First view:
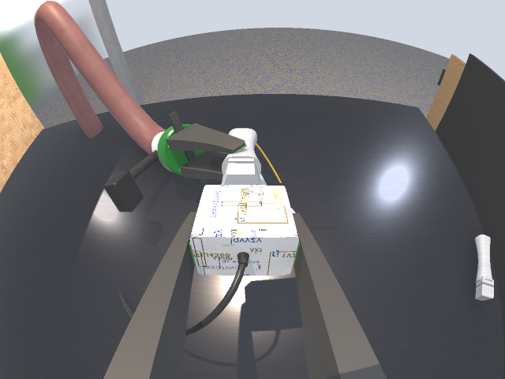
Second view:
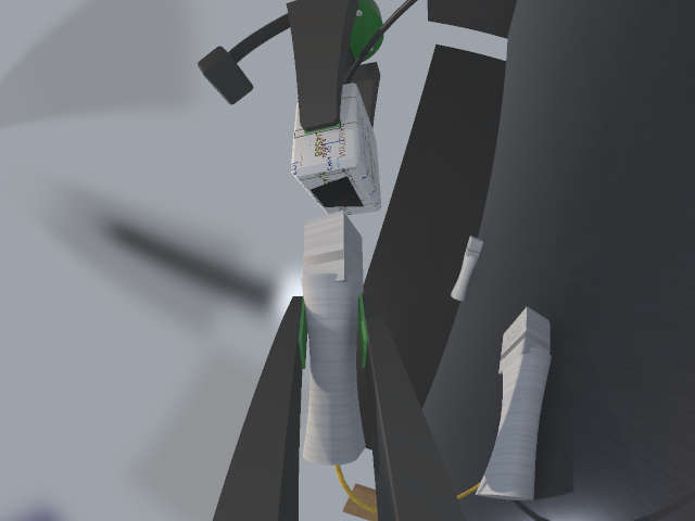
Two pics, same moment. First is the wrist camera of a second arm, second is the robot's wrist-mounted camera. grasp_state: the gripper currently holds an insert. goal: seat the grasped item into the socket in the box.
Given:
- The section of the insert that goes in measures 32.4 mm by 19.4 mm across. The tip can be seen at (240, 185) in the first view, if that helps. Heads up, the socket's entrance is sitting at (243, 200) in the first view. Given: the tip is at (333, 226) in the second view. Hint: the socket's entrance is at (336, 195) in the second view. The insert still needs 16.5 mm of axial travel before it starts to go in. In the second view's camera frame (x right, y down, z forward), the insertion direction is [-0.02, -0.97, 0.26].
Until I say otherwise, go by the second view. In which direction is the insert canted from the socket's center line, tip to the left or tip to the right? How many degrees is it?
right, 0.4°
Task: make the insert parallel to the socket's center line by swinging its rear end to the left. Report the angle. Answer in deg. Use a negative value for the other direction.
-0.4
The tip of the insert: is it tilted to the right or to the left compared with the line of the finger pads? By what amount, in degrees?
right, 0.4°
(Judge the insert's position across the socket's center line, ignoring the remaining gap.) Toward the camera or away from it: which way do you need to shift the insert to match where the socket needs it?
Away
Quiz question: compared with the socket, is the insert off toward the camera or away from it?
Toward it
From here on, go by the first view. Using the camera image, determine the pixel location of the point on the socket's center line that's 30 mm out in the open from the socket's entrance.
(244, 177)
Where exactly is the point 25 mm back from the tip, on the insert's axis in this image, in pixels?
(241, 169)
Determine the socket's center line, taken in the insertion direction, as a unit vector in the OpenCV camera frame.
[0.02, 0.54, -0.84]
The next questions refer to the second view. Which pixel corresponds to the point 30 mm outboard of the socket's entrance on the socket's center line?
(337, 255)
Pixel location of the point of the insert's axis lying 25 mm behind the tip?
(333, 280)
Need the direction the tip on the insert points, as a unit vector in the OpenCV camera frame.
[-0.02, -0.97, 0.26]
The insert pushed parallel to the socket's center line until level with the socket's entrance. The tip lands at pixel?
(332, 194)
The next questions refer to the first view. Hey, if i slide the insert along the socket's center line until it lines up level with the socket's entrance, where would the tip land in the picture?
(240, 198)
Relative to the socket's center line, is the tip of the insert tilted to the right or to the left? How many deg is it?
right, 0.1°
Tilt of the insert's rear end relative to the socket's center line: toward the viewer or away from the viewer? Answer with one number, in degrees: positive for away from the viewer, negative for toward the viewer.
-0.4
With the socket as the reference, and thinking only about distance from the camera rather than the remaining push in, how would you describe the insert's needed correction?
Further from the camera
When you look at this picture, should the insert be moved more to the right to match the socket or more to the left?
right
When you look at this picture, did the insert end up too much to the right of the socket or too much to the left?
left
